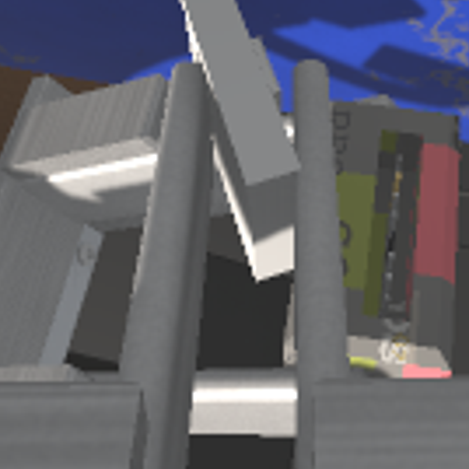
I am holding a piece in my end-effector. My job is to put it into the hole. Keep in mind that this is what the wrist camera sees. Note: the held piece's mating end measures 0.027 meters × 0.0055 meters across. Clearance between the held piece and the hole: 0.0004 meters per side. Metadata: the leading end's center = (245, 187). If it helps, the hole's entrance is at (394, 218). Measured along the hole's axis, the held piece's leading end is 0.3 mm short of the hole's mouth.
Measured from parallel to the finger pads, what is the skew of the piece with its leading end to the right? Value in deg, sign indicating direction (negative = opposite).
0

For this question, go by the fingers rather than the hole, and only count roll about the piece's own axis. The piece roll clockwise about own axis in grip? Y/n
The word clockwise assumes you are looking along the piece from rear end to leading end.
No

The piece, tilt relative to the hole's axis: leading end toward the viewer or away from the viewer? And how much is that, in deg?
0°

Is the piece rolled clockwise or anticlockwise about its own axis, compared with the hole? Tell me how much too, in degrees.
28° anticlockwise

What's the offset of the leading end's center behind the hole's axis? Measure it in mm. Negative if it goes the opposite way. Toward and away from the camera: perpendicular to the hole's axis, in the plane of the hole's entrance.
+4

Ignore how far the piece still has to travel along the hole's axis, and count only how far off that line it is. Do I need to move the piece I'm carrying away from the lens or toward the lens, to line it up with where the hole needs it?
I need to move it toward the lens.

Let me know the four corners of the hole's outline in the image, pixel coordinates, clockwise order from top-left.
(381, 129), (423, 134), (410, 322), (361, 315)

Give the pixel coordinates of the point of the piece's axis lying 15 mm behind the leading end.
(240, 132)

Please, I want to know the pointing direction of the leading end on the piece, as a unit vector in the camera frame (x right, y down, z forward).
[0.00, 0.62, 0.79]

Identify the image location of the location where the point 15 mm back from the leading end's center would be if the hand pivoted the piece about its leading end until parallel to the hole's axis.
(238, 132)

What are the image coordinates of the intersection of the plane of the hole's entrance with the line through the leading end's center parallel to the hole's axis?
(245, 188)
